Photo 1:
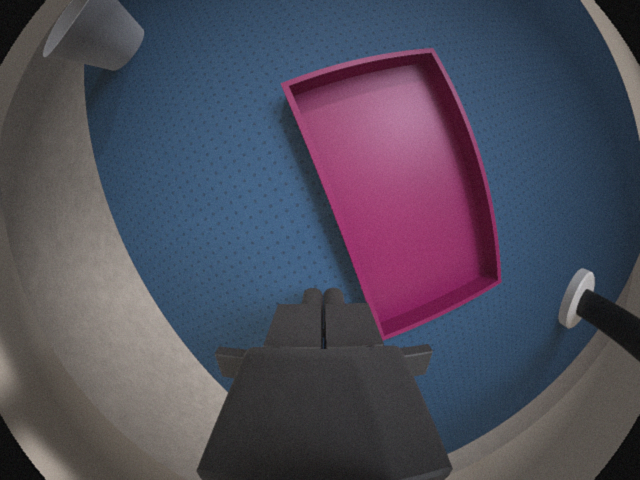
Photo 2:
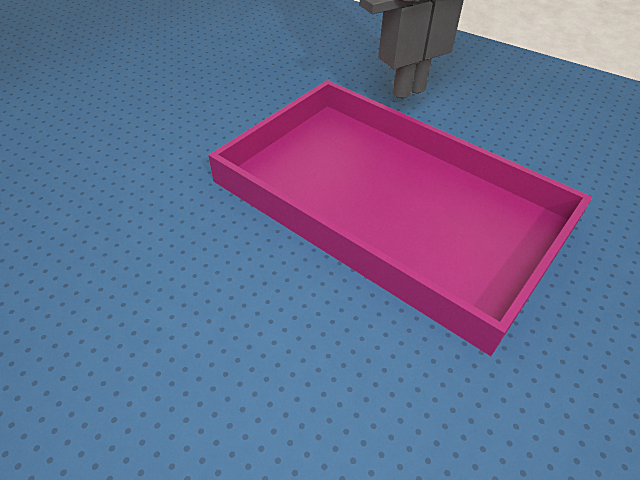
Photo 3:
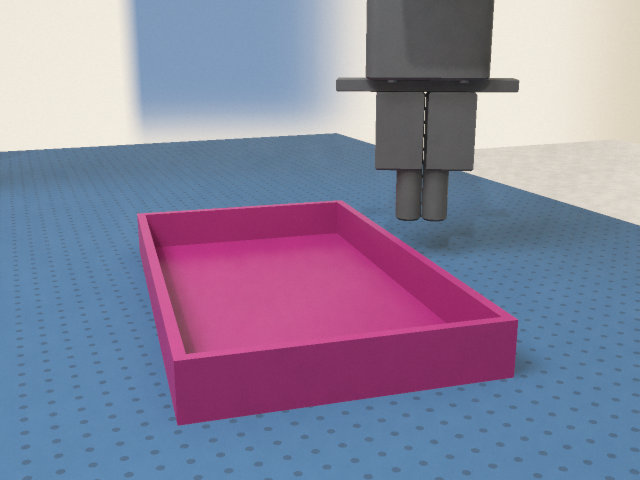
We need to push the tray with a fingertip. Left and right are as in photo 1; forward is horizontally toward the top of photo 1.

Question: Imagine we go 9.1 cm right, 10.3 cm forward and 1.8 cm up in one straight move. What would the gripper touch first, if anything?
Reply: Nothing
